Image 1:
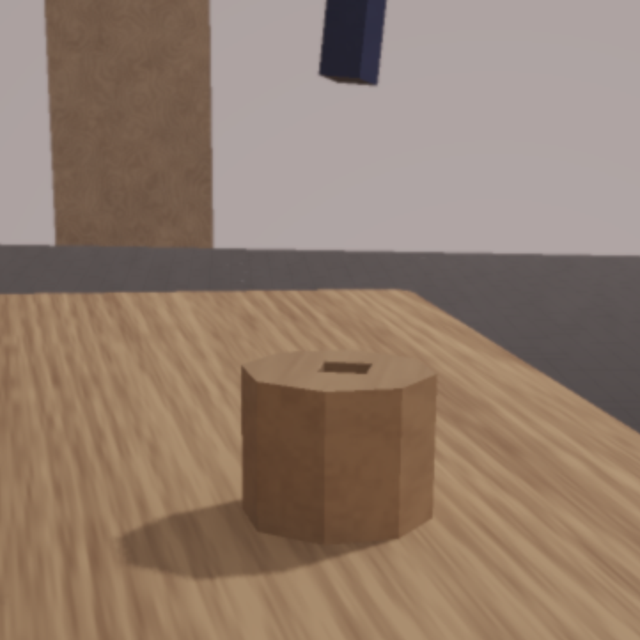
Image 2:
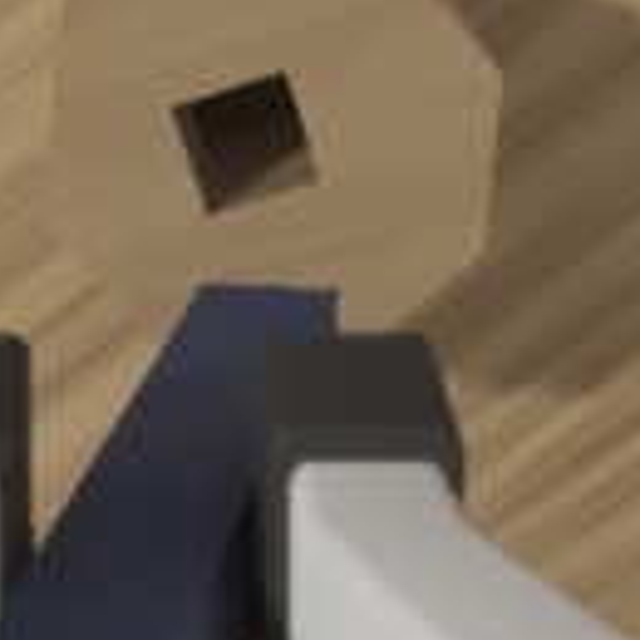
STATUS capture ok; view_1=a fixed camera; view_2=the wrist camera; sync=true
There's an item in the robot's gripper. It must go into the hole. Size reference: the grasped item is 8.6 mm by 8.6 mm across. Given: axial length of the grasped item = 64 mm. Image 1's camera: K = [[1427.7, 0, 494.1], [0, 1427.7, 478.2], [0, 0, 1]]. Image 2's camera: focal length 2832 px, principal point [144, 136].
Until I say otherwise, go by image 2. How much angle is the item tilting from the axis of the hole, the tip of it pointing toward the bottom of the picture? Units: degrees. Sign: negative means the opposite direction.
+1

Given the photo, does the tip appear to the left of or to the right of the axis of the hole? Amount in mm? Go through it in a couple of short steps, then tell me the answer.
Tip at [269, 351], hole at [247, 145]
Gap along the axis ≈ 55.8 mm
Pushed straight in, it lands at [240, 148]
Its miss has a component of 7.2 px to the left
Scale that way ≈ 12.18 px/mm
Offset = 7.2 / 12.18 = 0.6 mm
Final answer: Left, 0.6 mm

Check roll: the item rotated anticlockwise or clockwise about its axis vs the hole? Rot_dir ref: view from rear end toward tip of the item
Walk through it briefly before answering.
Across its tip, its midline runs from [202, 348] to [337, 355]
Matched to the hole, that would run from [205, 368] to [334, 334]
So it's rolled about 18° clockwise
Final answer: Clockwise

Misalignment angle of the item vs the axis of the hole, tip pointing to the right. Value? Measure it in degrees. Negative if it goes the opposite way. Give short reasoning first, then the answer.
Tip at [269, 351]
30 mm back along its center line: [194, 507]
If it were straight, that would be at [294, 522]
The difference has a component of 99.9 px to the left
At about 18.99 px/mm, that's 99.9 / 18.99 = 5.3 mm
Its rear end leans asin(5.3 / 30) = 10° that way, so its tip points to the right
Final answer: +10
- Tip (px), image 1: [348, 80]
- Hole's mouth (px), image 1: [344, 367]
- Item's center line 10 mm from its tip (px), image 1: [353, 27]
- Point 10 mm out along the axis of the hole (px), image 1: [345, 318]
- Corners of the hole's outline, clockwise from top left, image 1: [323, 361], [371, 363], [366, 373], [317, 371]
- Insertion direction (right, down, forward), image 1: [-0.04, 0.96, 0.29]
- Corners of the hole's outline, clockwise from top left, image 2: [172, 108], [286, 71], [322, 182], [209, 218]
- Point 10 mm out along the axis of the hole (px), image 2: [252, 174]
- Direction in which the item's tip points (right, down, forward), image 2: [0.18, -0.20, 0.96]
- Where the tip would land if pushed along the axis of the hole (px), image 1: [344, 366]
